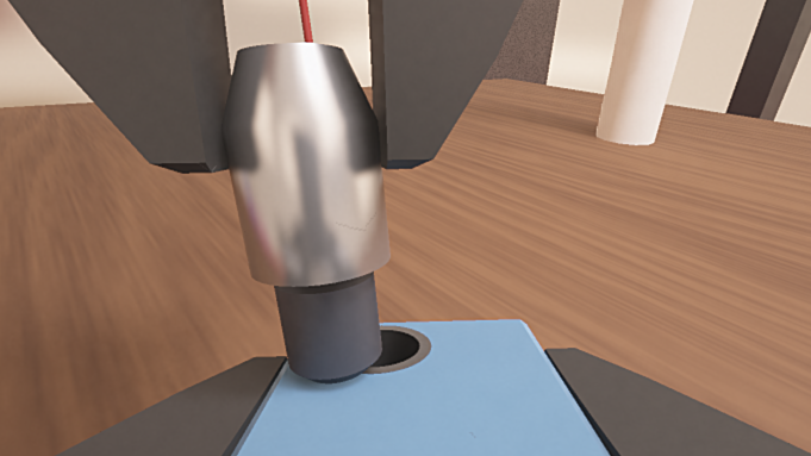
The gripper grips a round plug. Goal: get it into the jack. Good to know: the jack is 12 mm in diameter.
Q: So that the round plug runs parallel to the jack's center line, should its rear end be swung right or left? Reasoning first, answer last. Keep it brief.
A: Tip at [337, 365]
30 mm back along its center line: [301, 118]
If it were straight, that would be at [319, 118]
The difference has a component of 16.9 px left
At about 9.59 px/mm, that's 16.9 / 9.59 = 1.8 mm
Its rear end leans asin(1.8 / 30) = 3° that way, so its tip points right
Final answer: right

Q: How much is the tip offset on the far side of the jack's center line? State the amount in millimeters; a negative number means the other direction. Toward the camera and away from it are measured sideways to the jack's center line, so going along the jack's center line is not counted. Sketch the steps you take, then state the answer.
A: Tip at [337, 365], jack at [377, 347]
Gap along the axis ≈ 0.5 mm
Pushed straight in, it lands at [338, 368]
Its miss has a component of 17.8 px closer to the camera
Scale that way ≈ 3.39 px/mm
Offset = 17.8 / 3.39 = 5.3 mm
Final answer: -5.3

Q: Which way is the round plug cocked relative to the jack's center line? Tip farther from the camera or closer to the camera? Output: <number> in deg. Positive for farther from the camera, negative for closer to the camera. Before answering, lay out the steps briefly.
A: If it were straight, the round plug would be seen about 63° from end-on
It's seen about 60° from end-on
Its rear end leans 63 - 60 = 3° closer to the camera, so its tip points farther from the camera
Final answer: 3

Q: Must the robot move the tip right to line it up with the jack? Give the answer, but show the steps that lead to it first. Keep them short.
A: Tip at [337, 365], jack at [377, 347]
Gap along the axis ≈ 0.5 mm
Pushed straight in, it lands at [338, 368]
Its miss has a component of 40.6 px left
Scale that way ≈ 7.54 px/mm
Offset = 40.6 / 7.54 = 5.4 mm
Final answer: yes

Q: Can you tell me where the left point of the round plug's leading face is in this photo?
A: [305, 370]

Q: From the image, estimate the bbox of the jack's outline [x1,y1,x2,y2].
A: [334, 329, 419, 367]

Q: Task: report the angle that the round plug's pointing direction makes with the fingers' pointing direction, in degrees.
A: 4

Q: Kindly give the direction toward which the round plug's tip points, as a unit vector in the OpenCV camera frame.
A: [0.06, 0.95, 0.32]
